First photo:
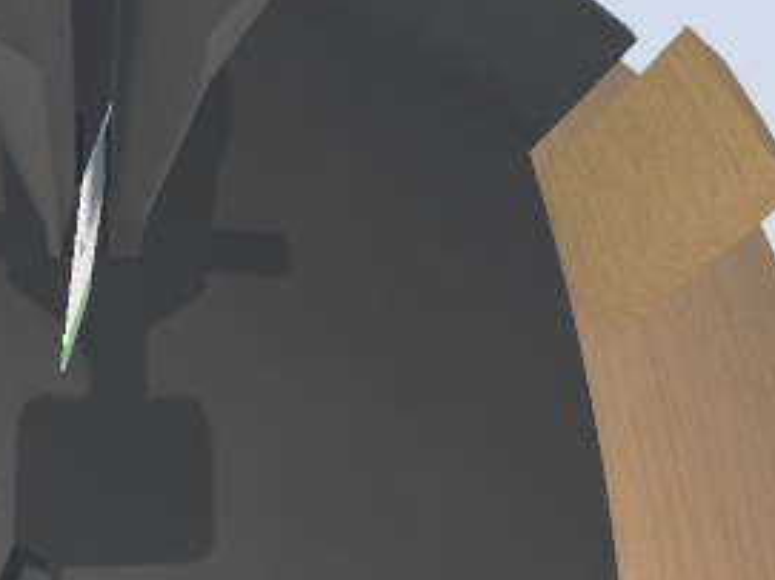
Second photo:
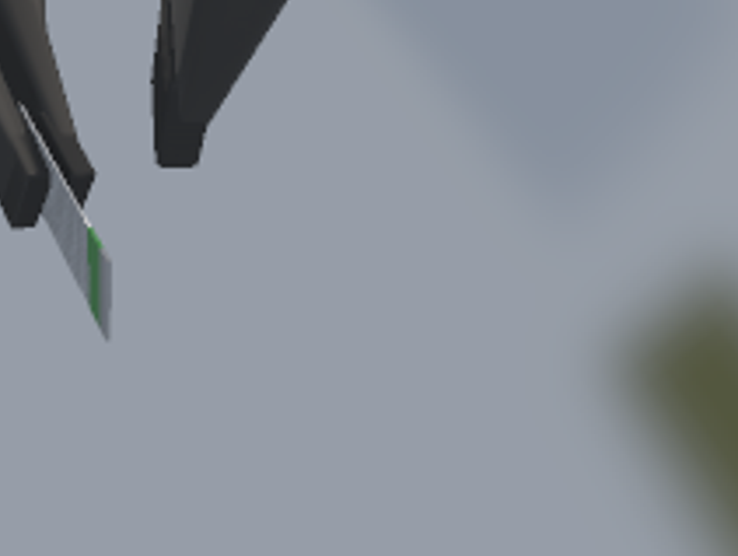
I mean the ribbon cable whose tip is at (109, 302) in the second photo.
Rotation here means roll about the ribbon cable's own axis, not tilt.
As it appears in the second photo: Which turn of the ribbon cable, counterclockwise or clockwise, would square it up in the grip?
Clockwise
